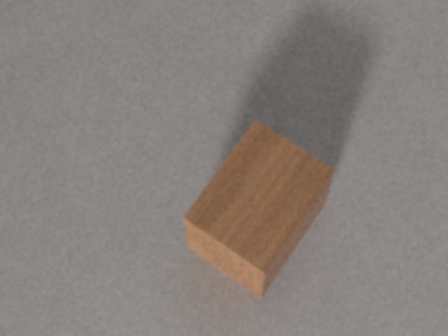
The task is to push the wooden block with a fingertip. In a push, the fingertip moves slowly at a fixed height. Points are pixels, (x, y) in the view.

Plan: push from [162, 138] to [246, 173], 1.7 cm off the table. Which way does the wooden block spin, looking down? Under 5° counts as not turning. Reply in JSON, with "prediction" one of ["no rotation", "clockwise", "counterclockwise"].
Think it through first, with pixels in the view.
In the view, it goes mostly right.
The center of mass is at [258, 210].
The push's line passes above the center of mass.
Pushing right, above the center of mass, turns it clockwise.
Answer: {"prediction": "clockwise"}
